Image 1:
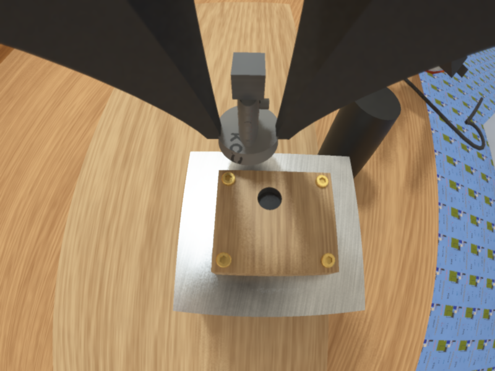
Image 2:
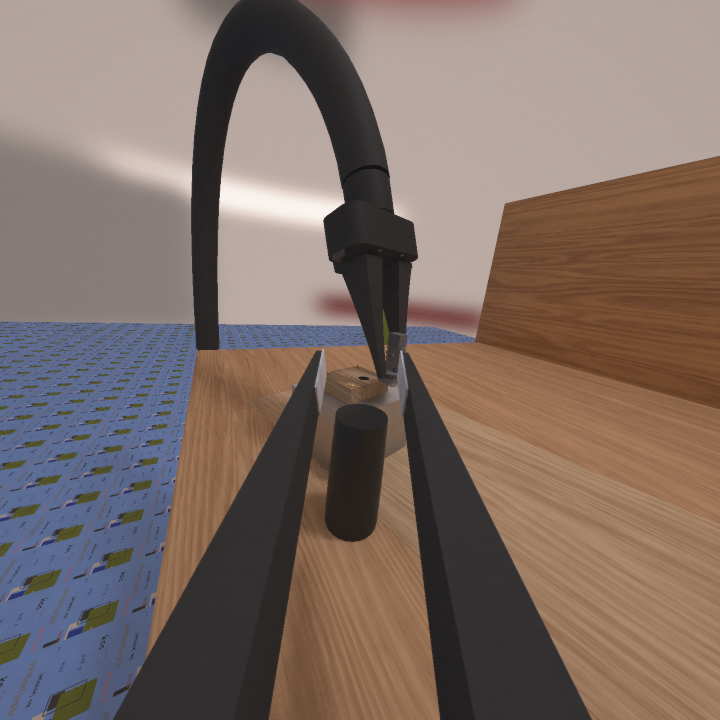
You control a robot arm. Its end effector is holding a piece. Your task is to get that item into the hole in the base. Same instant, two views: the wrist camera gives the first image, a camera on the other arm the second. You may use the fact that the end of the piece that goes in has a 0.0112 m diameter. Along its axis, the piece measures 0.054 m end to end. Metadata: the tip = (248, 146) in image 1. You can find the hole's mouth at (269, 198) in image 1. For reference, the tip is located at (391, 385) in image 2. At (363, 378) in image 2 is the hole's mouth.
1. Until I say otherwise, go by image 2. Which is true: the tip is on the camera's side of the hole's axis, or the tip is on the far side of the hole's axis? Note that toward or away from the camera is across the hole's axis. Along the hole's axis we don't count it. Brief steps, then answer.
Image 2: tip at (391, 385), hole at (363, 378)
Image 1: tip at (248, 146), hole at (269, 198)
Let g be the gap along the axis, d the offset away from image 2's camera, and s the offset to the right in image 2
s ≈ 29.6 mm
In image 2 it looks -3.9 mm out along the axis: 0.94 g + 0.34 d - 0.02 s = -3.9
In image 1 it looks 24.4 mm out along the axis: 0.38 g - 0.73 d + 0.57 s = 24.4
Solving: g = 0.2 mm, d = -10.2 mm
So: camera's side
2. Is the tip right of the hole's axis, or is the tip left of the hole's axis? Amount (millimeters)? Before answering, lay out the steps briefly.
Tip at (391, 385), hole at (363, 378)
Gap along the axis ≈ 0.2 mm
Pushed straight in, it lands at (391, 385)
Its miss has a component of 28.1 px right
Scale that way ≈ 0.95 px/mm
Offset = 28.1 / 0.95 = 29.6 mm
So: 29.6 mm right
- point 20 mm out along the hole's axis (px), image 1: (273, 180)
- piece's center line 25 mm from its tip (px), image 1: (248, 114)
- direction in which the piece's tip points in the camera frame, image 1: [0.00, 0.42, 0.91]
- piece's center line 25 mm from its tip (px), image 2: (394, 361)
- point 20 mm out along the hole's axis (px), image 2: (365, 360)
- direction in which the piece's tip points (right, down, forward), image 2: [-0.10, 0.96, 0.27]
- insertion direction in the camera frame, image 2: [-0.10, 0.96, 0.26]
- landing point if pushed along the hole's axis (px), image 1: (248, 146)
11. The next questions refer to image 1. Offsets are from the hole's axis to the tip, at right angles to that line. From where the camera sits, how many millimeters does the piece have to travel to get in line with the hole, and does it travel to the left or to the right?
13.0 mm, to the right
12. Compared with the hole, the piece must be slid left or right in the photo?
Right
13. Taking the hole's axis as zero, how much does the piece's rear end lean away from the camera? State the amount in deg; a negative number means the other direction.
0
